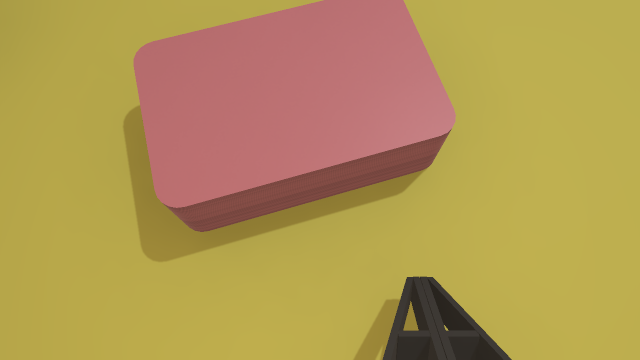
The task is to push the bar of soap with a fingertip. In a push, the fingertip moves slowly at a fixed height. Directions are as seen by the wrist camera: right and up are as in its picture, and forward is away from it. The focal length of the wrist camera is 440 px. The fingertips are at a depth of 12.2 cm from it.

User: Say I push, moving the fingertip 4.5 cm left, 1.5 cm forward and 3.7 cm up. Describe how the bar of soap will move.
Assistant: It slides, and turns clockwise by about 20° (seen from above).

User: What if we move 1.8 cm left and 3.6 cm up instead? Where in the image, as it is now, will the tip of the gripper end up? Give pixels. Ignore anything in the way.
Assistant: (353, 157)
